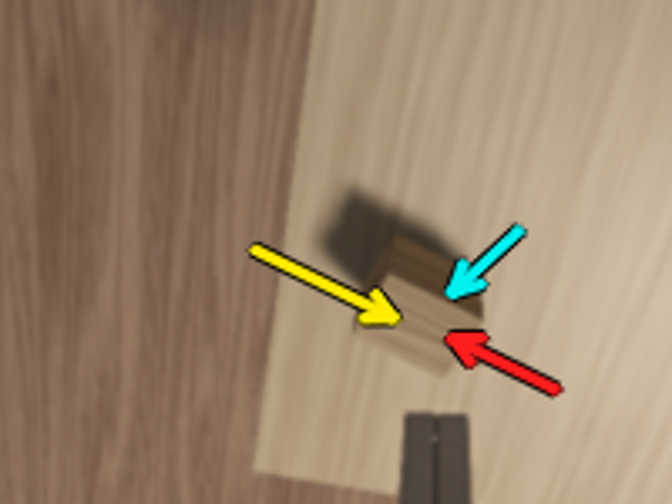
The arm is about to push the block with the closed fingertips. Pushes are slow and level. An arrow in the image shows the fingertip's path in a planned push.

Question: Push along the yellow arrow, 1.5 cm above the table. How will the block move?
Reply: It slides, and turns counterclockwise by about 30° (seen from above).
